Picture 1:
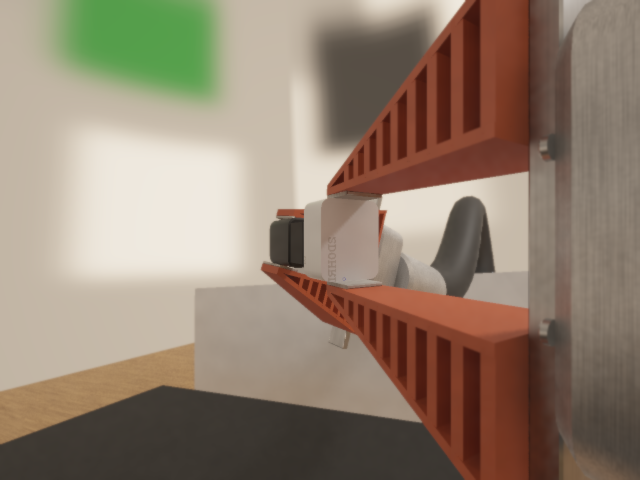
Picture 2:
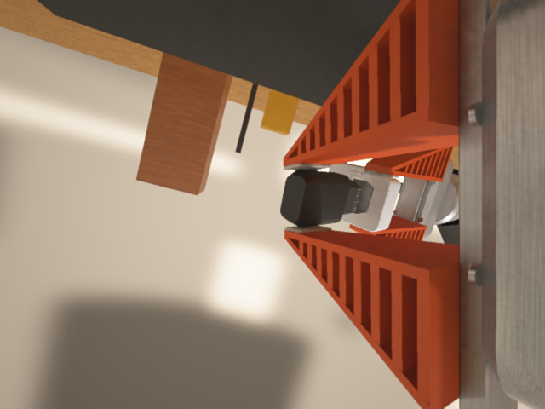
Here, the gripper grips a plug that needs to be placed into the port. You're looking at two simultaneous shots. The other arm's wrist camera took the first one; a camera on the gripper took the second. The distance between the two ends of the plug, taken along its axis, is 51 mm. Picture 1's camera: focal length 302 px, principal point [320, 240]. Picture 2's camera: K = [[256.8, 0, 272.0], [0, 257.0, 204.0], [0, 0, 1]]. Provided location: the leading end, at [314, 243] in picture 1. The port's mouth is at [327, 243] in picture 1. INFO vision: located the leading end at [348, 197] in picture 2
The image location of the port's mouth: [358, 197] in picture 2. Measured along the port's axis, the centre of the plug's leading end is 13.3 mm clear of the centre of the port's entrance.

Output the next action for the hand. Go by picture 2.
It's lined up and straight, so slide it straight in.
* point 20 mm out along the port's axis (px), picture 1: [308, 242]
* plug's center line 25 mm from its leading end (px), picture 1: [294, 242]
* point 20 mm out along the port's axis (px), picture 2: [342, 197]
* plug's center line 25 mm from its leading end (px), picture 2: [324, 197]
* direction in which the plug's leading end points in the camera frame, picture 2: [0.73, -0.03, 0.68]
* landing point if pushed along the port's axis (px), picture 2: [359, 197]
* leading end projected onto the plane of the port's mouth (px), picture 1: [328, 243]
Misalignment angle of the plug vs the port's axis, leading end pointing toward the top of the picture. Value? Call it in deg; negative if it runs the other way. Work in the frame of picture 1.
0
